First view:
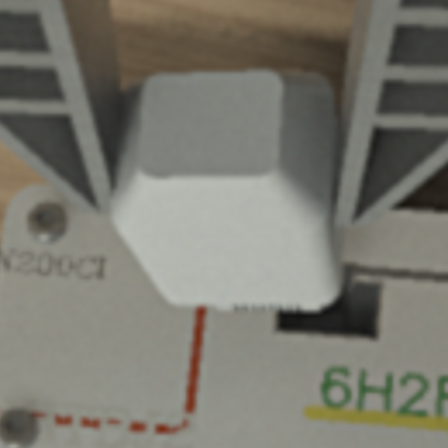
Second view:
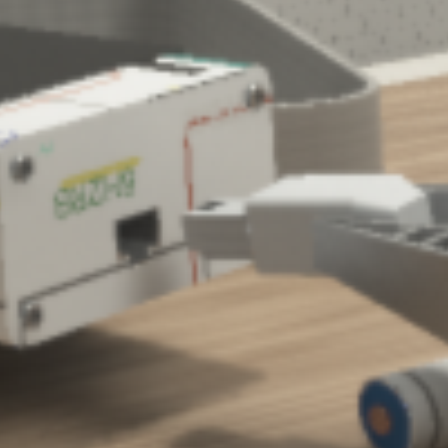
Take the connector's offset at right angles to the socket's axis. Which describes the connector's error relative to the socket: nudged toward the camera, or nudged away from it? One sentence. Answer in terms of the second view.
It's nudged away from the camera.
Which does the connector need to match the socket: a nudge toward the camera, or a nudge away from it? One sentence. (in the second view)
It needs a nudge toward the camera.
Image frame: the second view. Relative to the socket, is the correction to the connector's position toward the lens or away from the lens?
Toward the lens
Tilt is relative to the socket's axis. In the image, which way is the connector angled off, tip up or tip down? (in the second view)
Tip down
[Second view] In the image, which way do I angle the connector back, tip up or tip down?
Tip up
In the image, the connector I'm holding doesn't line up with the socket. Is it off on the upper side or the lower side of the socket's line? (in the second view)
upper
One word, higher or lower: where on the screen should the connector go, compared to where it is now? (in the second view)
lower
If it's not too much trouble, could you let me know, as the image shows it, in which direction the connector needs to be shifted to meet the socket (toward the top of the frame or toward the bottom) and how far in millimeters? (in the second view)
Toward the bottom of the frame, 3.5 mm
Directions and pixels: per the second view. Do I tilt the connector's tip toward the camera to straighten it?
No.
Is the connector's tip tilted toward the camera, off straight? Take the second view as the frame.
Yes.
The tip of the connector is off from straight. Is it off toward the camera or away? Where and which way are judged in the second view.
toward
